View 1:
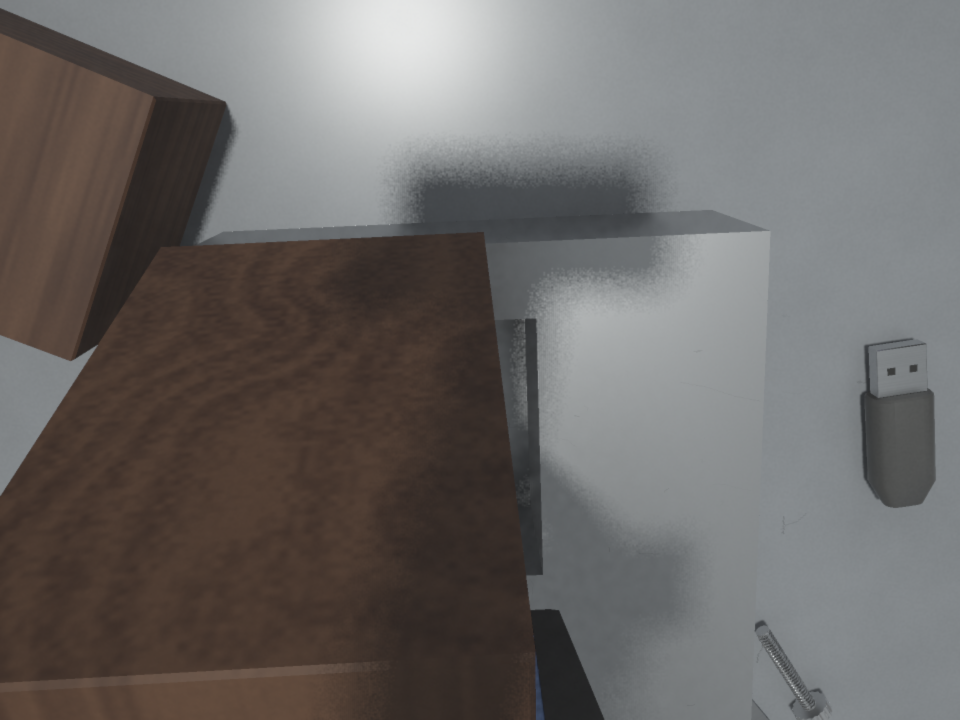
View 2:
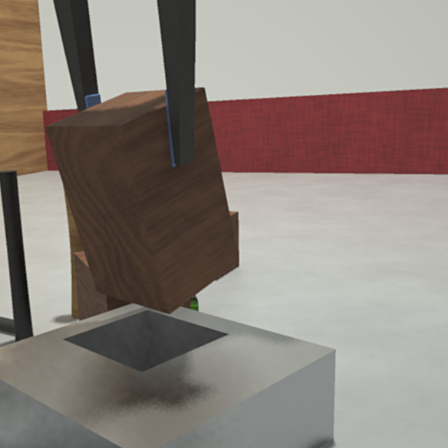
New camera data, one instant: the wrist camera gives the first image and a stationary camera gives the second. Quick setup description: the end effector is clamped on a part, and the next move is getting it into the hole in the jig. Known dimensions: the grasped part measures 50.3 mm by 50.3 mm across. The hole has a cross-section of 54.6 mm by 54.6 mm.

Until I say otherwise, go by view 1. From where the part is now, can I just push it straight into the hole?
No. Tilt the part's tail end 5° left and 15° to the near side, pivoting on its tip. Shift the part 15.1 mm right and 19.9 mm to the far side. Then push it straight in.
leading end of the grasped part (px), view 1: [340, 375]
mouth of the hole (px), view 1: [403, 458]
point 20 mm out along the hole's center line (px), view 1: [397, 498]
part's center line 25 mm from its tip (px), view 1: [326, 463]
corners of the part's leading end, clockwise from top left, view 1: [161, 246], [483, 230], [492, 484], [218, 499]
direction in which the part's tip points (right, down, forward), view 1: [-0.04, -0.50, 0.86]
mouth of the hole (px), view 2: [145, 336]
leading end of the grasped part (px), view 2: [167, 278]
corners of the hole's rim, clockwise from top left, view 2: [62, 339], [147, 309], [229, 334], [142, 372]
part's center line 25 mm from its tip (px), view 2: [155, 232]
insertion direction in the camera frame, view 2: [0.05, 0.97, 0.23]
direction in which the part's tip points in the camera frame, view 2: [0.24, 0.88, 0.41]
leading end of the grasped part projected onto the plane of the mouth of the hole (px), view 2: [168, 319]
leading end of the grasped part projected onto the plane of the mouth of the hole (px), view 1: [354, 345]
